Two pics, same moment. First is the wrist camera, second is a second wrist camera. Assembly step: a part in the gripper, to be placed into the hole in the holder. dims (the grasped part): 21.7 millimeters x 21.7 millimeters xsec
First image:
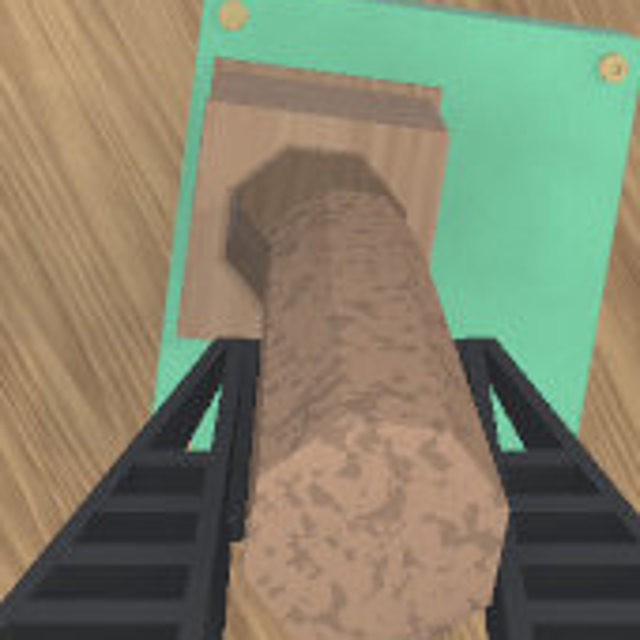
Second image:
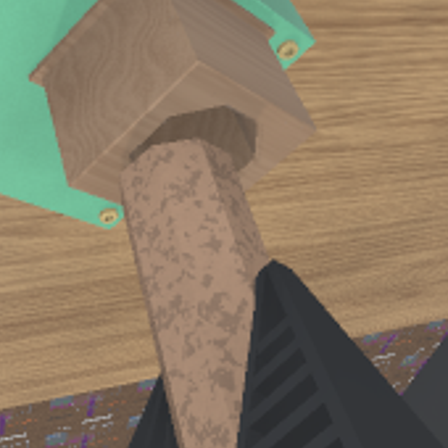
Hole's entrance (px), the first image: [311, 236]
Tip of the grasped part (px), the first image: [343, 262]
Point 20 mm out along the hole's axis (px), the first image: [310, 280]
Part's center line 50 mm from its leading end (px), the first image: [363, 432]
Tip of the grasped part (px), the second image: [175, 179]
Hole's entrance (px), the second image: [198, 158]
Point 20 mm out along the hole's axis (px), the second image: [230, 238]
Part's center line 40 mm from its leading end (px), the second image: [232, 365]
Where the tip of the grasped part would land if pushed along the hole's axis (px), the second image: [172, 170]
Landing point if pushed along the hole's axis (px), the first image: [343, 257]
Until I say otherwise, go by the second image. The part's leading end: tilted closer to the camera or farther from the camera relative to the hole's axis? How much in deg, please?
Farther, 1°
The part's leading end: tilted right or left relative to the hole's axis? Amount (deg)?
Right, 2°
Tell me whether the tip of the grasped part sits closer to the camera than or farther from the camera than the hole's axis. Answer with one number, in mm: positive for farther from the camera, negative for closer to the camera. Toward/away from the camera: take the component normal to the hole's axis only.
1
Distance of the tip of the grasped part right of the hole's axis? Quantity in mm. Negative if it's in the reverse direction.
-6
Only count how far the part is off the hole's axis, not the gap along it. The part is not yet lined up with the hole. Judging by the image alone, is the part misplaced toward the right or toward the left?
Toward the left
